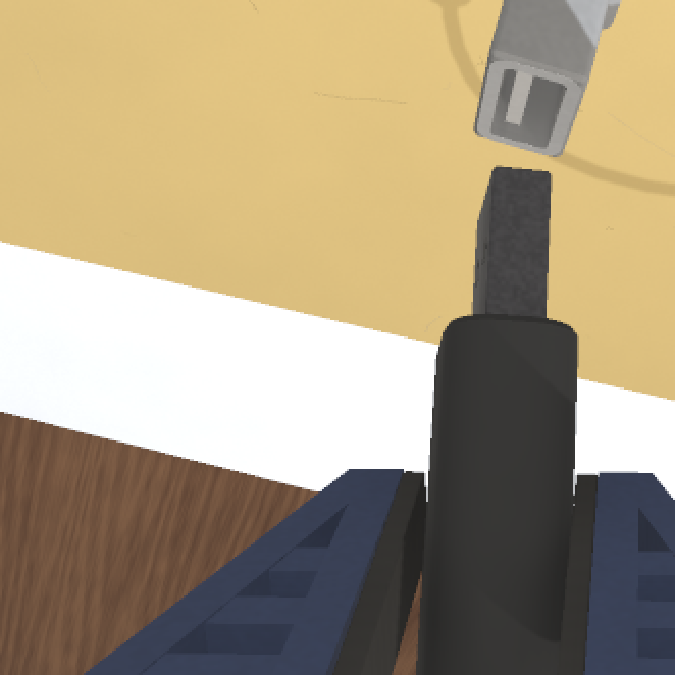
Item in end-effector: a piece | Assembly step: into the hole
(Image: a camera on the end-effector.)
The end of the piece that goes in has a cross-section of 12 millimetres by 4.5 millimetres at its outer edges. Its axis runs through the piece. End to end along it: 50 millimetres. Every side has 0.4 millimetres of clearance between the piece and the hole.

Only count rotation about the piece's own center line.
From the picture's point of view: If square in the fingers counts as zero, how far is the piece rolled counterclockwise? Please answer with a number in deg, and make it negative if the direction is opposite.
-12
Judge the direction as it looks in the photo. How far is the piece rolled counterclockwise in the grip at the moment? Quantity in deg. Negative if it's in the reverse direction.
-12
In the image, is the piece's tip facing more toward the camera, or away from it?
Away
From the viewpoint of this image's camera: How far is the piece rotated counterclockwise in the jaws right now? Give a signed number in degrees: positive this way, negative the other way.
-12
